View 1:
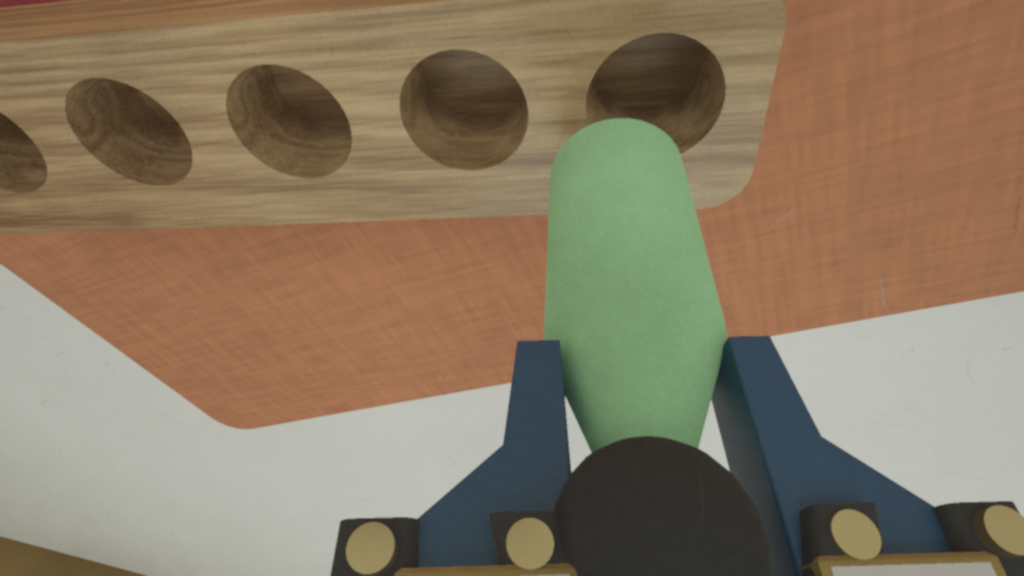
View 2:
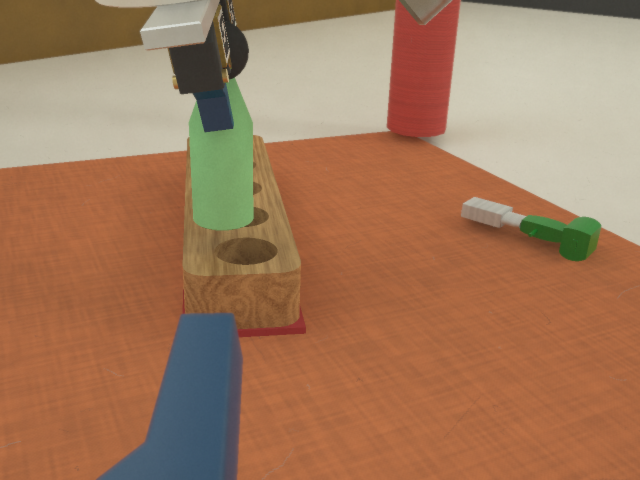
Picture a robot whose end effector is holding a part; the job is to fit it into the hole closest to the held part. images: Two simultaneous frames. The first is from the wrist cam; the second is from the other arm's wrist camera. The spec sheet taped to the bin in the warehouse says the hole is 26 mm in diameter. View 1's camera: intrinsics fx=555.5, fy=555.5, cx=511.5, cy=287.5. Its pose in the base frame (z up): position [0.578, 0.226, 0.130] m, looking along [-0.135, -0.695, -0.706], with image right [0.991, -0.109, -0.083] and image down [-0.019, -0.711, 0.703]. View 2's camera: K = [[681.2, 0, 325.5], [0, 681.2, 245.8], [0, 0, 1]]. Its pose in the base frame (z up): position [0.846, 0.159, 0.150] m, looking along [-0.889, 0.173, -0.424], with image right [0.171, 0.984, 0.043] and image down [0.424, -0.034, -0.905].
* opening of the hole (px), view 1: (654, 102)
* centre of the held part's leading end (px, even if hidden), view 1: (615, 176)
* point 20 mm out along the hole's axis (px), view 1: (666, 159)
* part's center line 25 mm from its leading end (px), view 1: (624, 266)
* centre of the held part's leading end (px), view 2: (223, 218)
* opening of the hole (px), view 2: (246, 250)
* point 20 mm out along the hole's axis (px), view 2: (245, 205)
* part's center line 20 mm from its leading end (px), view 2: (222, 172)
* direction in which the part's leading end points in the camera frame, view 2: [-0.04, 0.90, 0.43]
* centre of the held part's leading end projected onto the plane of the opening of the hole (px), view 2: (224, 243)
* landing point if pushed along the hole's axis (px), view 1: (612, 145)
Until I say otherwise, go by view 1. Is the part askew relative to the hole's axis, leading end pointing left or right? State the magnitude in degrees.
1° left
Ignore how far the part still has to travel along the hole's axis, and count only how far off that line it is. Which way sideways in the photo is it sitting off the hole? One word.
left
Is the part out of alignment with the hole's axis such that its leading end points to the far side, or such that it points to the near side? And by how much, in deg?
0°
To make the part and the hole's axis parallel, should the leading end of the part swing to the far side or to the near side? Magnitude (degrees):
0°
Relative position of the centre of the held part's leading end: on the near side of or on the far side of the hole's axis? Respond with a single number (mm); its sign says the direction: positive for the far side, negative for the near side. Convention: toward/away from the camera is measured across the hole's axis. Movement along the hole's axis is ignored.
+7.3
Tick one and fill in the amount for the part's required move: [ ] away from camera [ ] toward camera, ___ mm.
Toward camera, 7.3 mm
